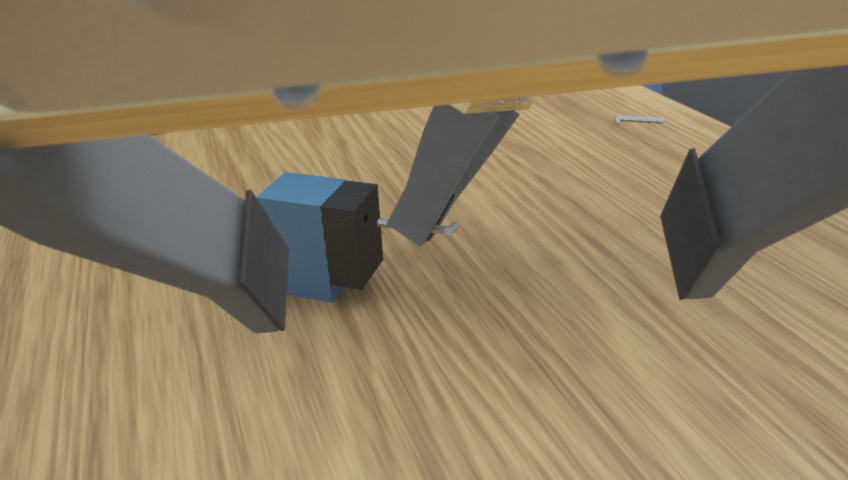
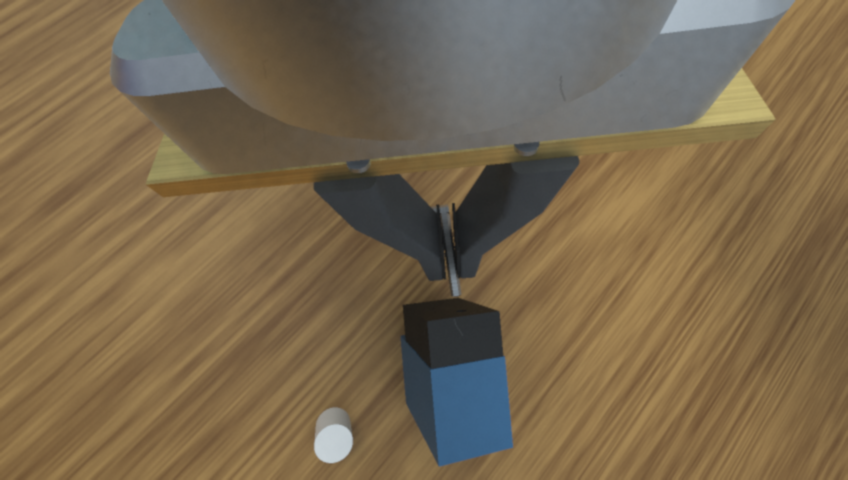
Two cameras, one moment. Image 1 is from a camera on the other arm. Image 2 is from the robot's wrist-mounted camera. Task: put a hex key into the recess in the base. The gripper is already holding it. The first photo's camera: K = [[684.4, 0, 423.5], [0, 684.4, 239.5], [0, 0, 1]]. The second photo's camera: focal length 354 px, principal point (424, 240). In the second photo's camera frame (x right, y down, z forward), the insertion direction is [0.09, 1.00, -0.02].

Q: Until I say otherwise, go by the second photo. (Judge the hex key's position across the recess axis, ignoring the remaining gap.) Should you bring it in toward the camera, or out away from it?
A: In toward the camera
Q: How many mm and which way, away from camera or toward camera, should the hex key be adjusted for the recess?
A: 1.5 mm toward the camera.
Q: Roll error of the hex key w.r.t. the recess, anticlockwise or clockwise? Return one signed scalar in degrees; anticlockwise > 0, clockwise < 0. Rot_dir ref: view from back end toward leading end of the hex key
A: -19
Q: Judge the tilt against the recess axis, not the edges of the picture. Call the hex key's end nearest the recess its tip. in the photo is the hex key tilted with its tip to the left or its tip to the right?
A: right
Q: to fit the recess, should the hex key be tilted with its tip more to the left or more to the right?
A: left
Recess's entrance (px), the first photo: (365, 218)
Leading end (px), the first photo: (378, 222)
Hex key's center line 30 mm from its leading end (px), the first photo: (440, 229)
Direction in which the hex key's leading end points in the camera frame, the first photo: [-0.97, -0.11, 0.24]
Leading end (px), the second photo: (456, 295)
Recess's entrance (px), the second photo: (461, 310)
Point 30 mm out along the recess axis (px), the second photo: (454, 233)
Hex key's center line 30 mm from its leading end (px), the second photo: (445, 220)
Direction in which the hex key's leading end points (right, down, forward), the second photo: [0.15, 0.99, -0.01]
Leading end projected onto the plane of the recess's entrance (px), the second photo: (457, 310)
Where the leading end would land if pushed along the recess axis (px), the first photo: (366, 221)
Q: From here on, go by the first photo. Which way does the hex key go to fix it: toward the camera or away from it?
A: Toward the camera, 1.8 mm.
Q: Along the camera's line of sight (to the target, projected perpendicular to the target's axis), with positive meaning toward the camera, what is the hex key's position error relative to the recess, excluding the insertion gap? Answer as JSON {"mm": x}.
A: {"mm": -1.8}
